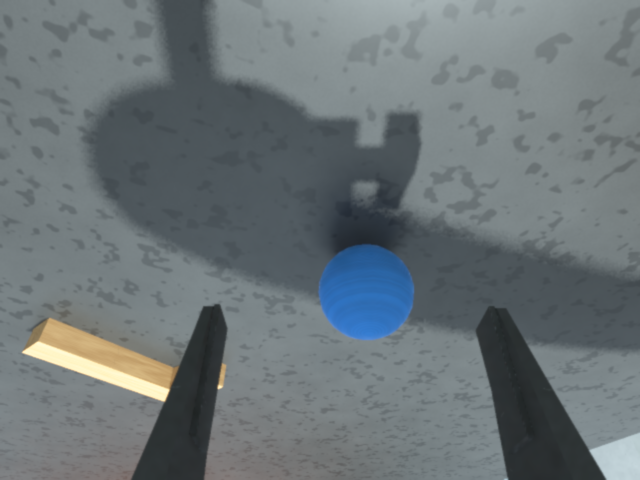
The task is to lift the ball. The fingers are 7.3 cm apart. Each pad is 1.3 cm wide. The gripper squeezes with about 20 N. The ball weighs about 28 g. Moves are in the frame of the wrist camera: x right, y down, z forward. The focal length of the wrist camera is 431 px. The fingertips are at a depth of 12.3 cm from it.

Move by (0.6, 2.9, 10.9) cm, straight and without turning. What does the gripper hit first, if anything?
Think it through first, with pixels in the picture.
Path of the gripper's tip: (353, 316) to (348, 333)
Height above the table: 7.5 cm to 2.5 cm
Nothing is in the way.
Answer: Nothing

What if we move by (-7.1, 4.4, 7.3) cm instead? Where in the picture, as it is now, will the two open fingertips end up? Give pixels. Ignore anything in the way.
(103, 385) and (264, 386)

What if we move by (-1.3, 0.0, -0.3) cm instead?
(176, 318) and (440, 320)

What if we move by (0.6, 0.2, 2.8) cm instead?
(258, 306) and (467, 308)

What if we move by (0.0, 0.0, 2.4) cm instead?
(240, 303) and (454, 305)
